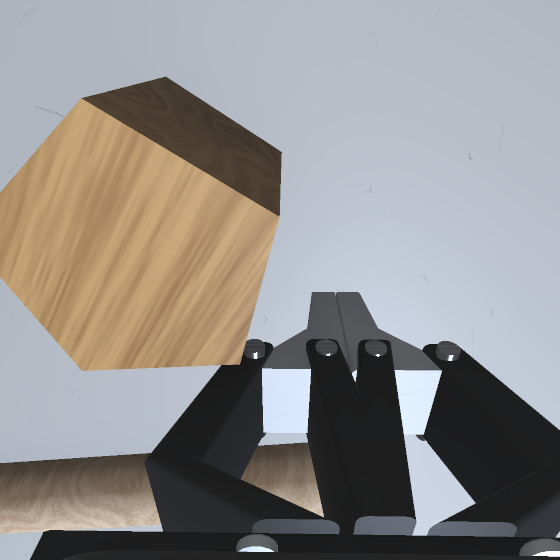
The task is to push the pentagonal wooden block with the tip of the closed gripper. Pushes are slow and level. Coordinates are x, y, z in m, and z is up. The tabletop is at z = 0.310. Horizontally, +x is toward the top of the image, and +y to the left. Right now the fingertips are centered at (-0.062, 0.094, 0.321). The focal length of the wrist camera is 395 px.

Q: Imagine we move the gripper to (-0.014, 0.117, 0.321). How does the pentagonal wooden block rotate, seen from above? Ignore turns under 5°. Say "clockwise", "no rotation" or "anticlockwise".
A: anticlockwise
